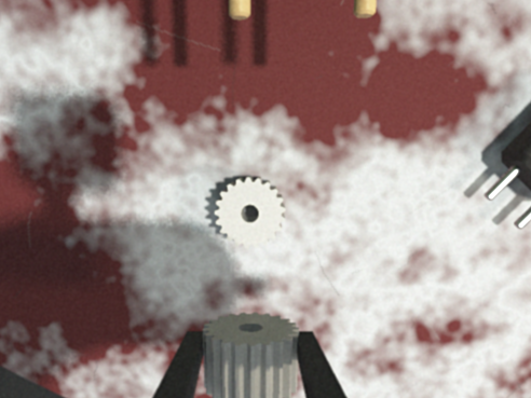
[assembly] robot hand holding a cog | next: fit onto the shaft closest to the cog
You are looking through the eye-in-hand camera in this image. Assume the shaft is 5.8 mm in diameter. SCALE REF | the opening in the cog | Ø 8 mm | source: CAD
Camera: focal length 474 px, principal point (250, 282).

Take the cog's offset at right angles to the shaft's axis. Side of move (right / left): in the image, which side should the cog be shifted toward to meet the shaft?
Left

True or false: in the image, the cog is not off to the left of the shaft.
True
